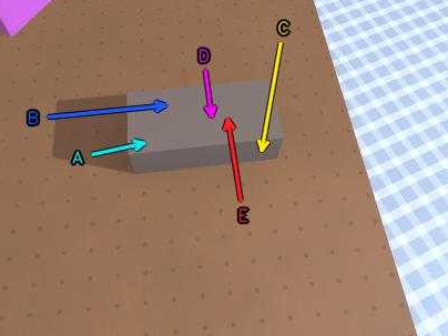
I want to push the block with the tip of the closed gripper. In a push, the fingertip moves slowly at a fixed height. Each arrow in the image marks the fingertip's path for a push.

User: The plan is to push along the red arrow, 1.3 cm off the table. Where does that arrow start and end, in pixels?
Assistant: From (240, 200) to (227, 119)

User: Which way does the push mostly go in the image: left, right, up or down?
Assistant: up

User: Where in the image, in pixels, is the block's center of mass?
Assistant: (203, 126)

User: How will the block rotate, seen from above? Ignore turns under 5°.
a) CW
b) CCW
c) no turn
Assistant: b
